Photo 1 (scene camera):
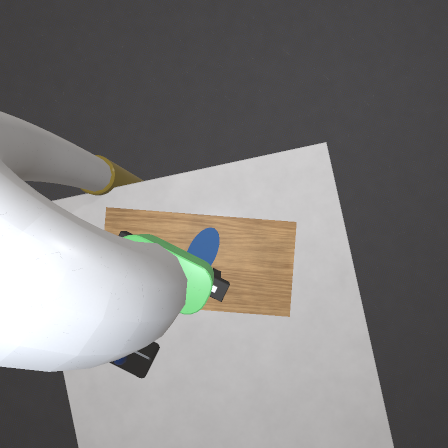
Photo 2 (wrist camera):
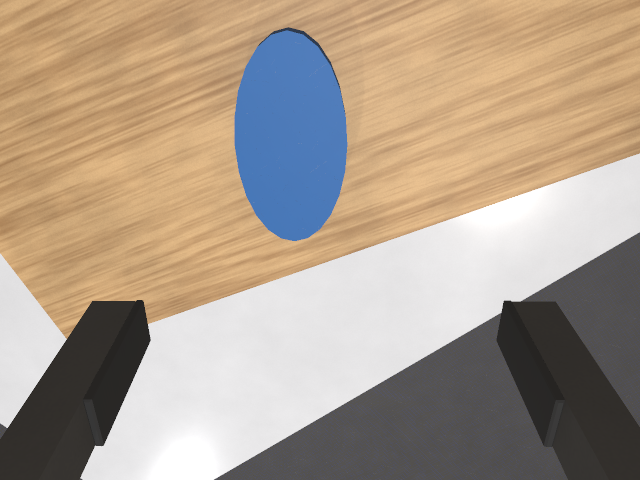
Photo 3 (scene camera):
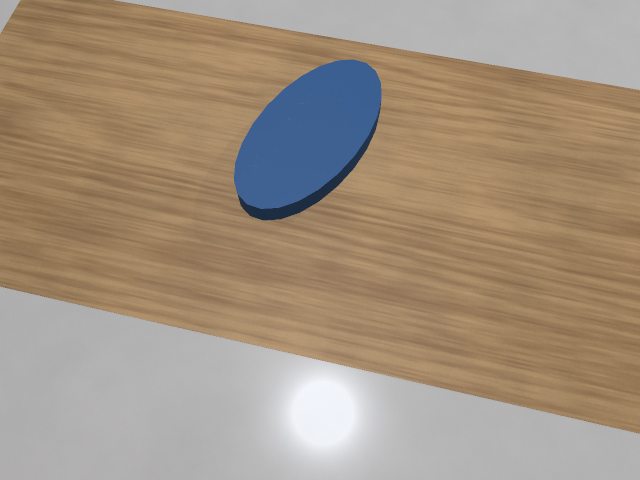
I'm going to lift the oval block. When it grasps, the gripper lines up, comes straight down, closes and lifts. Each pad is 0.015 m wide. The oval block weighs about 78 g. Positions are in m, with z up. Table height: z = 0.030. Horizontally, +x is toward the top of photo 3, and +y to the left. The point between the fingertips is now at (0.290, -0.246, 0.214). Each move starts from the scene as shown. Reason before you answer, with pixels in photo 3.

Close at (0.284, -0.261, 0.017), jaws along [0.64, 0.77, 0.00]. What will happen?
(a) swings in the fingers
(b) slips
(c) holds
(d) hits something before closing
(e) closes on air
Open fingertips: (249, 110) and (373, 195)
Their height above the table: -0.013 m
Way in: a finger hits the table at (238, 103).
Answer: d

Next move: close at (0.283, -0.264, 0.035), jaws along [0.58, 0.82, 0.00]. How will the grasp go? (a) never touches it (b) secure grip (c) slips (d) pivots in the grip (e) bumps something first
Open fingertips: (246, 98) and (383, 177)
Their height above the table: 0.005 m
Way in: clear.
The fingers overlap it by 0.009 m from their tips.
Width at the pads: 0.063 m
Once gripped, the pads press on it head-on.
Weight: about 78 g
Center of mass: (310, 136), 0.002 m horizontally from the middle of where it's gripped
The pads can hold that.
Answer: b

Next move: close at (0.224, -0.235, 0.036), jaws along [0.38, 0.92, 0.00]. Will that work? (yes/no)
Open fingertips: (182, 191) and (345, 251)
Their height above the table: 0.006 m
Way in: clear.
The fingers overlap it by 0.008 m from their tips.
They meet a corner or a slope.
That's too steep for friction to hold.
Answer: no

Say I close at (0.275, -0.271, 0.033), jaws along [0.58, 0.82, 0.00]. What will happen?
Open fingertips: (257, 109) and (395, 190)
Their height above the table: 0.003 m
Way in: clear.
The fingers overlap it by 0.011 m from their tips.
Width at the pads: 0.063 m
Once gripped, the pads press on it head-on.
Weight: about 78 g
Center of mass: (310, 136), 0.001 m horizontally from the middle of where it's gripped
The pads can hold that.
Answer: It's held firmly, and lifts cleanly.

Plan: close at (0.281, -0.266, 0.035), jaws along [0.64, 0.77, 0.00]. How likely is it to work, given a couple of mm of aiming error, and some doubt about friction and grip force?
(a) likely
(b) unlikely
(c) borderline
Open fingertips: (253, 96) and (383, 184)
Their height above the table: 0.005 m
Way in: clear.
The fingers overlap it by 0.009 m from their tips.
Width at the pads: 0.063 m
Once gripped, the pads press on it head-on.
Weight: about 78 g
Center of mass: (310, 136), 0.002 m horizontally from the middle of where it's gripped
The pads can hold that.
Answer: a

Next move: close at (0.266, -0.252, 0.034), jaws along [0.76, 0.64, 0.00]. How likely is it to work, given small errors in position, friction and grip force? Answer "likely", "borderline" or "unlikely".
Open fingertips: (242, 108) and (350, 218)
Their height above the table: 0.004 m
Way in: clear.
The fingers overlap it by 0.010 m from their tips.
Width at the pads: 0.065 m
Once gripped, the pads press on it about 10° from head-on.
Weight: about 78 g
Center of mass: (310, 136), 0.018 m horizontally from the middle of where it's gripped
The pads can hold that.
Answer: likely

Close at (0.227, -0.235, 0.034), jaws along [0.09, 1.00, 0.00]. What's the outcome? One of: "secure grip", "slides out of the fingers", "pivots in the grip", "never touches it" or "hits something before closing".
Open fingertips: (173, 211) and (350, 225)
Their height above the table: 0.004 m
Way in: clear.
The fingers overlap it by 0.010 m from their tips.
They meet a corner or a slope.
That's too steep for friction to hold.
Answer: slides out of the fingers
